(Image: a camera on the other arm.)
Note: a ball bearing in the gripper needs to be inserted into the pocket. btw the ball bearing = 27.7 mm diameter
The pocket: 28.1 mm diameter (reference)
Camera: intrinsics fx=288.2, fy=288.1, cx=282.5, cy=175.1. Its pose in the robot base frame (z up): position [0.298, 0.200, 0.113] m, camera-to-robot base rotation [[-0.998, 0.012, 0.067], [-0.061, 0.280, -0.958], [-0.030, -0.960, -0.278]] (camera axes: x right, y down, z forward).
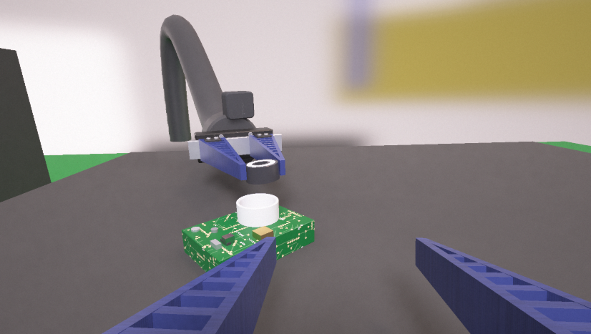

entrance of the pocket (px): (257,200)
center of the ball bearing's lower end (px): (263,179)
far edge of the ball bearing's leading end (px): (262,175)
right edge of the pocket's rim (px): (275,199)
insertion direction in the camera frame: [0.03, 0.96, 0.28]
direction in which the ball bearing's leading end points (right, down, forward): [0.11, 0.96, 0.26]
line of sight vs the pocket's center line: 69°
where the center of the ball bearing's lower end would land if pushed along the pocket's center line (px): (263,192)
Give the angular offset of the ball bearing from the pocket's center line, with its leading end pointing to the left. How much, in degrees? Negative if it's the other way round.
-4
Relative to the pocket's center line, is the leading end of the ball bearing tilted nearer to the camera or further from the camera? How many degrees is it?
1° nearer
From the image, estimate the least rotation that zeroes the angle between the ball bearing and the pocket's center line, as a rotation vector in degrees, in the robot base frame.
[-1, -4, 0]
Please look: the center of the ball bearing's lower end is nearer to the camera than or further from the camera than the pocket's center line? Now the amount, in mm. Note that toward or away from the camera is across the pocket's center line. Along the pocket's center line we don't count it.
16.4 mm further
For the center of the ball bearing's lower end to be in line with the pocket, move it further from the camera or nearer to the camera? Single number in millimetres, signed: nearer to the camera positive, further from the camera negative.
16.4
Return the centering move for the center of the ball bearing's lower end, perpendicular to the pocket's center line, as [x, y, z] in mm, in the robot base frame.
[2.8, 17.0, 0.0]
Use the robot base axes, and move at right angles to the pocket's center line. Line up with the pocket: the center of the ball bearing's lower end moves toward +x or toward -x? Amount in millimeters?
2.8 mm +x
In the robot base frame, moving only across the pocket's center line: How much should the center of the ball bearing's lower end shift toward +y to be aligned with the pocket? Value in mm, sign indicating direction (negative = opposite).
17.0
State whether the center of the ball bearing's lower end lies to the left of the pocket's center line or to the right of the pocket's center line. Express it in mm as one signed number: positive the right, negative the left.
5.3
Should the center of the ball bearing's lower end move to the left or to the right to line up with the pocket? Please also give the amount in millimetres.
5.3 mm left
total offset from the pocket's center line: 17.2 mm
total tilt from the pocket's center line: 4°
